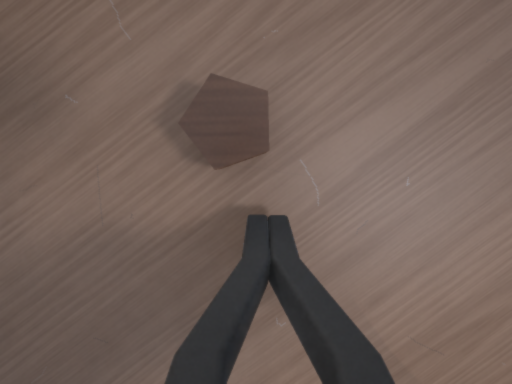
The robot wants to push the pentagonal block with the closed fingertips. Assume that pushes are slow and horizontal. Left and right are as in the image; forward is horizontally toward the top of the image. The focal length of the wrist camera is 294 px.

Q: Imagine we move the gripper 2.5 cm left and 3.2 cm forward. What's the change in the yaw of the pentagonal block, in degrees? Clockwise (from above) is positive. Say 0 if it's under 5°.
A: 27

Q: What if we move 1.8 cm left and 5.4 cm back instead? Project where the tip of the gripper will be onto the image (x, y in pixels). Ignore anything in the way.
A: (229, 338)

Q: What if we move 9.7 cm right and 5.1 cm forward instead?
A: (473, 119)

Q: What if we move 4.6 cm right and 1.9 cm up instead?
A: (381, 238)
